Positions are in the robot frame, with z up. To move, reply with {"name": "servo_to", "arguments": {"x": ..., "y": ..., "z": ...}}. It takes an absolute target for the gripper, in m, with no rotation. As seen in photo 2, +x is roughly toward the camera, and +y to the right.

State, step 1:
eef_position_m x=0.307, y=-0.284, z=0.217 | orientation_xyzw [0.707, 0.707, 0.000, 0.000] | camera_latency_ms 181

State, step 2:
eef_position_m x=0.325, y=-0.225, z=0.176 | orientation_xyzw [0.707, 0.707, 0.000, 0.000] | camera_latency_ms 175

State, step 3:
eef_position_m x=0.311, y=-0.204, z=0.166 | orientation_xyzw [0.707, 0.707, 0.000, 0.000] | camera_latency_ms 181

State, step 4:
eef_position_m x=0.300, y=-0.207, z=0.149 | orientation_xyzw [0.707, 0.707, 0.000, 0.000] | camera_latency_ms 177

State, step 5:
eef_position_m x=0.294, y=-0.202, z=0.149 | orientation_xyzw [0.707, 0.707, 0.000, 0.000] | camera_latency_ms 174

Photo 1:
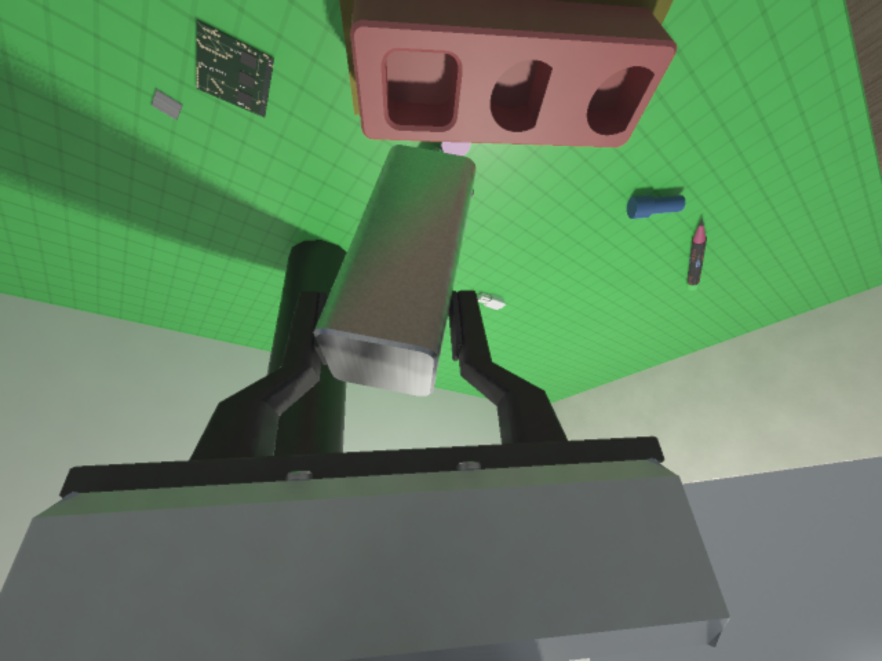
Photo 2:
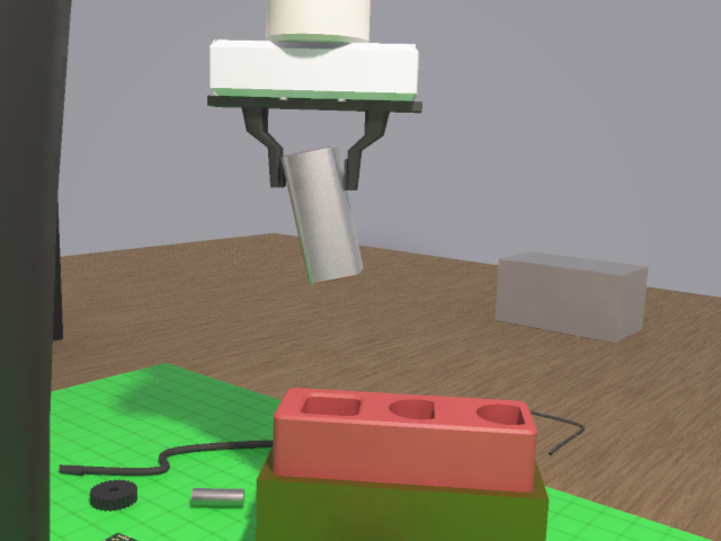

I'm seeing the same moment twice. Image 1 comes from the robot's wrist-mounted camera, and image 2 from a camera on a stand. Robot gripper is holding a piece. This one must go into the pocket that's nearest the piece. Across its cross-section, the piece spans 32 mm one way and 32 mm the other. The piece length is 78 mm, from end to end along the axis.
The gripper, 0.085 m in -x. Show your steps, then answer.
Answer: Now at x=0.294, y=-0.202, z=0.149
Move by x=-0.085, y=0.000, z=0.000
x: 0.294 - 0.085 = 0.209
y: -0.202 + 0.000 = -0.202
z: 0.149 + 0.000 = 0.149
Answer: {"name": "servo_to", "arguments": {"x": 0.209, "y": -0.202, "z": 0.149}}
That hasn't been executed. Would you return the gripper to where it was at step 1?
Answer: {"name": "servo_to", "arguments": {"x": 0.307, "y": -0.284, "z": 0.217}}
